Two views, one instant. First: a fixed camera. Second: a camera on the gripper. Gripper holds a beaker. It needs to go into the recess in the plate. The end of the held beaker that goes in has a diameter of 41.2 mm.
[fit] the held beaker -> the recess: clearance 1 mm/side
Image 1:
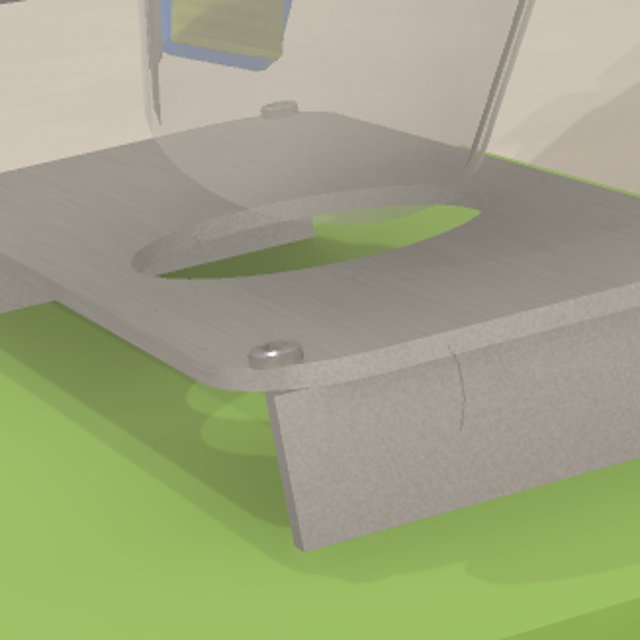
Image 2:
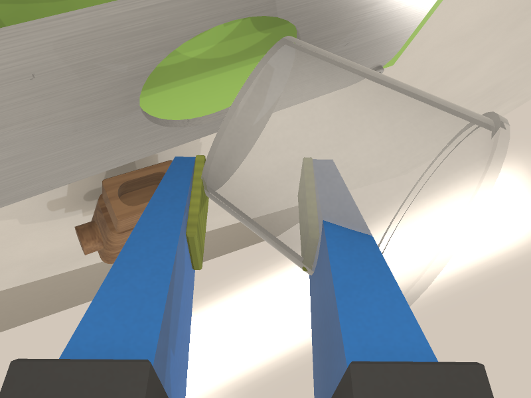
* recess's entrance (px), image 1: (309, 230)
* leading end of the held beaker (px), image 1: (317, 110)
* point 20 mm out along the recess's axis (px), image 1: (278, 65)
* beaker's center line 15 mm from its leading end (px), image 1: (331, 8)
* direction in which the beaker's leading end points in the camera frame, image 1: [-0.16, 0.68, 0.71]
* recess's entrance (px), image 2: (223, 79)
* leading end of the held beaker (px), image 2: (249, 118)
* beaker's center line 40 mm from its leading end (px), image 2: (398, 205)
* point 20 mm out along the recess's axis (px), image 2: (257, 147)
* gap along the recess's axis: 13.8 mm
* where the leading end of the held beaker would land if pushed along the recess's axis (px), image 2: (225, 70)
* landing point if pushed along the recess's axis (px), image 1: (338, 223)
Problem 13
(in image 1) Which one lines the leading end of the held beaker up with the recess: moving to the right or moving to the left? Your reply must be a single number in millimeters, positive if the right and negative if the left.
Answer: -3.6
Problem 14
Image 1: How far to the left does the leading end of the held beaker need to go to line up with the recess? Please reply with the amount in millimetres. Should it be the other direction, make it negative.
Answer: 3.6
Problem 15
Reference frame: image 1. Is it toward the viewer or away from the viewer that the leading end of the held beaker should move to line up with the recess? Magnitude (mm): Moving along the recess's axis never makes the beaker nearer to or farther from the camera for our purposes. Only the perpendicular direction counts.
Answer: toward, 1.2 mm
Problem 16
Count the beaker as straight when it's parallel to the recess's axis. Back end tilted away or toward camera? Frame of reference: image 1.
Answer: toward
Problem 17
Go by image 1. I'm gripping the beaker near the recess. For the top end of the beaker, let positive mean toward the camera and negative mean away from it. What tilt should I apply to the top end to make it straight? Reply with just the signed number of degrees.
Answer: -31
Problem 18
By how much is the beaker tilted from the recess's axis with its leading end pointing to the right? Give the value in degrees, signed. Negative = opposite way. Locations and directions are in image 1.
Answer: -14
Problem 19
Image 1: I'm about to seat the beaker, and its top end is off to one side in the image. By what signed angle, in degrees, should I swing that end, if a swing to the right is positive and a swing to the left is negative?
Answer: -14°
